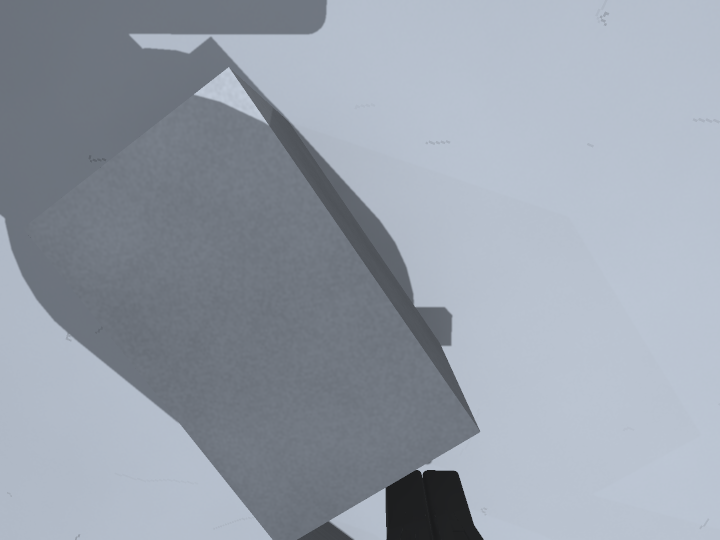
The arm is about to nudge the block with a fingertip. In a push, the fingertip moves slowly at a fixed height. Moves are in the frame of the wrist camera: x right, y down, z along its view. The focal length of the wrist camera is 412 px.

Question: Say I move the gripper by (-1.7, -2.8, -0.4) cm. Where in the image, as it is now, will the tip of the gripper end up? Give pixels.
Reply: (356, 386)

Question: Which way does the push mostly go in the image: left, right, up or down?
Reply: up

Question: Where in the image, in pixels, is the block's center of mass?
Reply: (285, 300)

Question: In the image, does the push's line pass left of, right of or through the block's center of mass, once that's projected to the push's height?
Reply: Through it

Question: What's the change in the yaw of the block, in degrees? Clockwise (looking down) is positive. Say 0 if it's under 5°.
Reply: 0
